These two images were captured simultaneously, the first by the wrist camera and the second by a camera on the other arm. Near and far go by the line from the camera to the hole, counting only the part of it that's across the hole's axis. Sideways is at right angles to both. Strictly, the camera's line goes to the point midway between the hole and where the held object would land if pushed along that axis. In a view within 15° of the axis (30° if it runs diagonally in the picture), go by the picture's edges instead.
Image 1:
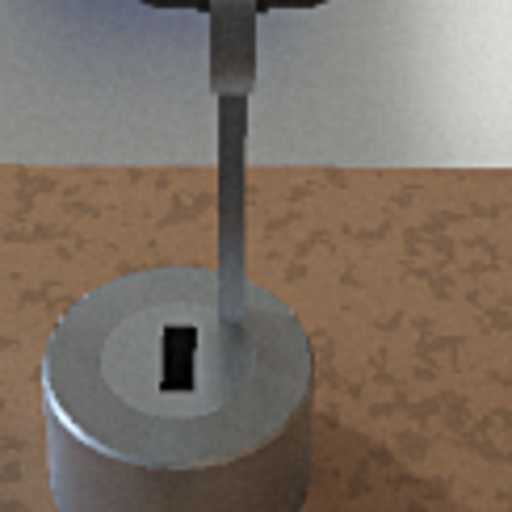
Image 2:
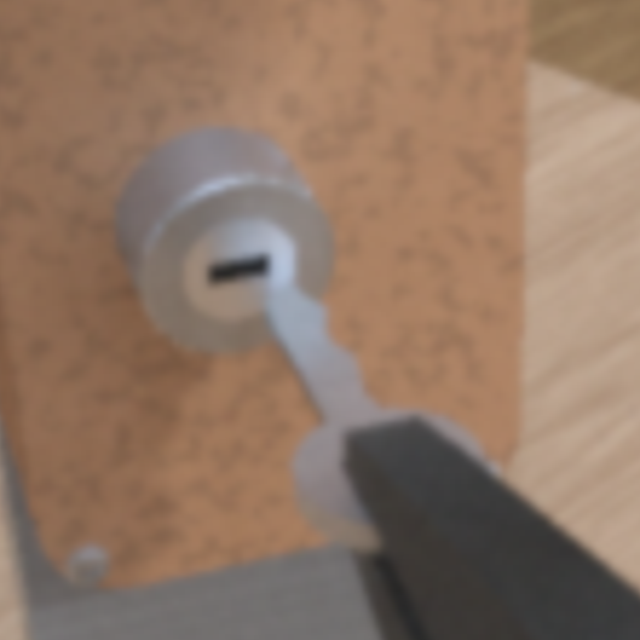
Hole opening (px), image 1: [178, 359]
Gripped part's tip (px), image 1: [231, 313]
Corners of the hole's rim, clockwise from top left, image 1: [163, 326], [196, 326], [195, 392], [160, 392]
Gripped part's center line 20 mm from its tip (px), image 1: [232, 127]
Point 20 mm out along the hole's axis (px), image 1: [175, 171]
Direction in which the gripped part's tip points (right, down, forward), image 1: [0.00, 0.82, 0.58]
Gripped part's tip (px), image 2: [286, 294]
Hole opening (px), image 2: [239, 269]
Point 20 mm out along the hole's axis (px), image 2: [292, 366]
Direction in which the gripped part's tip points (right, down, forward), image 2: [-0.27, -0.62, 0.74]
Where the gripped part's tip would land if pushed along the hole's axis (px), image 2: [285, 293]
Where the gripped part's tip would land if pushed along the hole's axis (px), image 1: [231, 314]
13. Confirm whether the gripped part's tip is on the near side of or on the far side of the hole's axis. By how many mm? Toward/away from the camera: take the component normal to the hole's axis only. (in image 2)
6 mm to the far side
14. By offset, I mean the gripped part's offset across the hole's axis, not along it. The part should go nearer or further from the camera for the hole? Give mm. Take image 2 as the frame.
Nearer, 6 mm.
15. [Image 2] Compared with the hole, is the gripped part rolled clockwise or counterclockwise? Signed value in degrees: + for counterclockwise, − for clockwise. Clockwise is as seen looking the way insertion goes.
0
